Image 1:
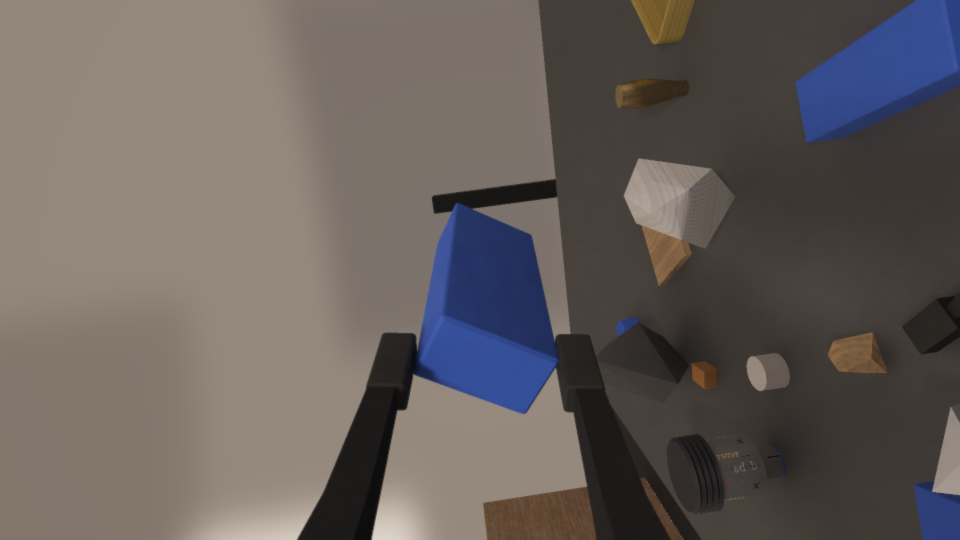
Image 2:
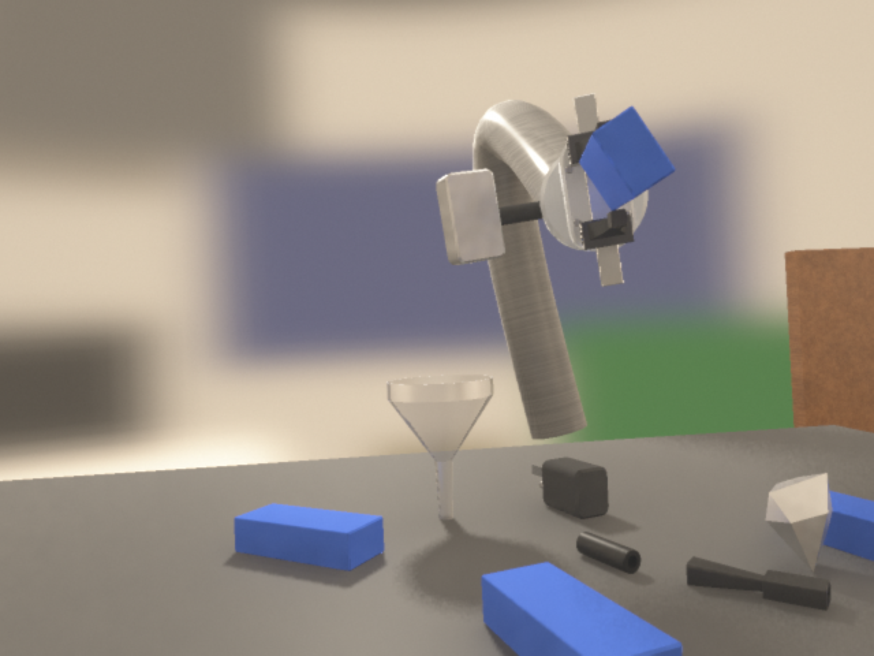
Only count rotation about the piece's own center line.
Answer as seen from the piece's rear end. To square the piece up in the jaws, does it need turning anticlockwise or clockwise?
anticlockwise
